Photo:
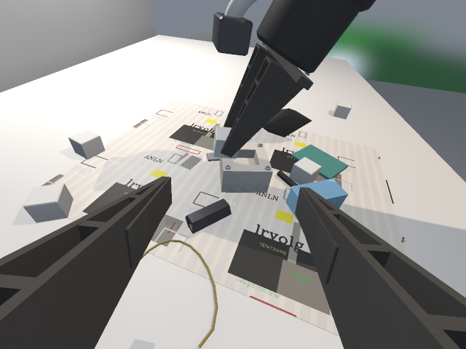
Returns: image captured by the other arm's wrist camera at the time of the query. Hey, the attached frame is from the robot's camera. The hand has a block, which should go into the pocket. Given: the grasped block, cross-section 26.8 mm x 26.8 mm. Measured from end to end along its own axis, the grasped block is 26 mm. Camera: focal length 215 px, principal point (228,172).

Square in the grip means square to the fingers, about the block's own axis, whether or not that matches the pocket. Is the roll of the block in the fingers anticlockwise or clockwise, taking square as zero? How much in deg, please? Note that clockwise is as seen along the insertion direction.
0°
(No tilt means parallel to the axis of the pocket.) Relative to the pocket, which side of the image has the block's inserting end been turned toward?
Left
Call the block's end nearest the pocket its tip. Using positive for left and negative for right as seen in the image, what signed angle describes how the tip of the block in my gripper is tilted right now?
5°
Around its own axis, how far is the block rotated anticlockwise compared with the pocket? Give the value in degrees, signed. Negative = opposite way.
0
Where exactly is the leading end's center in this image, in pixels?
(224,150)
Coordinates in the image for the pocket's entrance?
(245,156)
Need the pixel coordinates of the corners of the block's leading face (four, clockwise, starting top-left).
(214,143), (233,145), (235,158), (214,157)
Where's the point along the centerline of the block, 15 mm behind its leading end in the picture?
(226,141)
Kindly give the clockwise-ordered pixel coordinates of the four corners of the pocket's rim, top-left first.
(231,149), (255,149), (259,164), (233,164)
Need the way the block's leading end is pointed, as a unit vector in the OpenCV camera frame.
[-0.17, 0.68, 0.71]
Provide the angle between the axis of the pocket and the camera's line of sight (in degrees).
54°
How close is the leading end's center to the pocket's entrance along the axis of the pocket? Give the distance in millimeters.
6.9 mm
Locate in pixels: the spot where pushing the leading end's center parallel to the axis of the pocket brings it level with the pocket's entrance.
(223,155)
